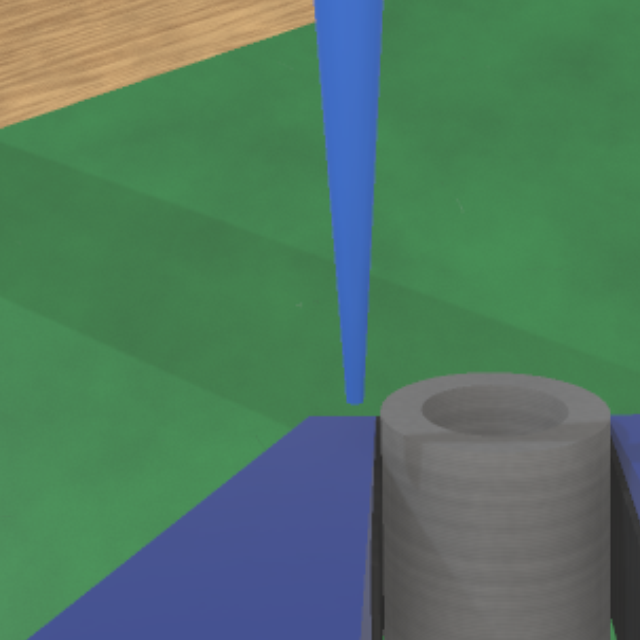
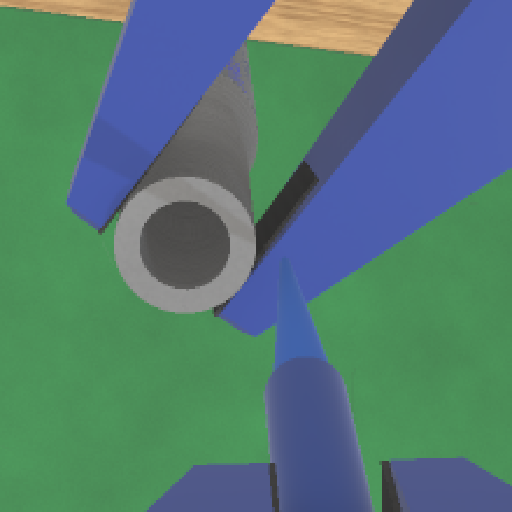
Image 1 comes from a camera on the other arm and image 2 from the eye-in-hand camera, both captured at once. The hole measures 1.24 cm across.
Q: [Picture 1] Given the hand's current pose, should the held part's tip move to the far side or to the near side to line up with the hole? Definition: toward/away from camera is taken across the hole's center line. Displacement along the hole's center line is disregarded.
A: Far side
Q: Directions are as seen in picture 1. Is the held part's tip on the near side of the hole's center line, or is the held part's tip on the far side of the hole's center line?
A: Near side
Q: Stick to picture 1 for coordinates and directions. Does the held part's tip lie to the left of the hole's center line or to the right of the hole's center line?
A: Left
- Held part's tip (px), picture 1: (355, 401)
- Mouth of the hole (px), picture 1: (494, 409)
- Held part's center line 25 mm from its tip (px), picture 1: (349, 88)
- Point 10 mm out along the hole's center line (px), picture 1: (493, 293)
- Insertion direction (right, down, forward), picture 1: [0.02, 1.00, 0.09]
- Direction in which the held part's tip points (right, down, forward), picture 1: [0.02, 1.00, 0.09]
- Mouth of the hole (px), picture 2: (184, 245)
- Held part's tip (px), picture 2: (284, 262)
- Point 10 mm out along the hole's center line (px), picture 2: (183, 268)
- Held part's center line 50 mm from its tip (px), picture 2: (309, 419)
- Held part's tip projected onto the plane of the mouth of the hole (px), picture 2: (283, 254)
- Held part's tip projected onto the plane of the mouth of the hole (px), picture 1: (355, 440)
